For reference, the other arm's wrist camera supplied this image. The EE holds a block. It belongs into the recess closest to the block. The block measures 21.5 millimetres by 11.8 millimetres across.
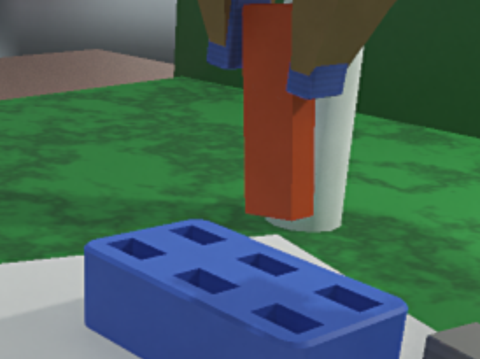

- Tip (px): [279, 214]
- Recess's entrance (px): [286, 318]
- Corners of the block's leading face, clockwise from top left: [246, 213], [267, 208], [312, 216], [291, 221]
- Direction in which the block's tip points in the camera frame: [0.01, 0.93, 0.36]
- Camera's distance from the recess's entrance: 33.9 cm
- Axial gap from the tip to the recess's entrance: 39.1 mm
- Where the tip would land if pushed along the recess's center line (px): [269, 317]
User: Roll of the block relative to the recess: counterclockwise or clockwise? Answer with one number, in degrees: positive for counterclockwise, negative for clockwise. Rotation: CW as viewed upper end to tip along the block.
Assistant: +3
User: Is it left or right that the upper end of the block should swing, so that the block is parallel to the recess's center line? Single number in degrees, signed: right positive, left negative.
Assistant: +5
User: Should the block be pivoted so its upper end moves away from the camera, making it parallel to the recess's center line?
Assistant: No
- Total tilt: 7 degrees
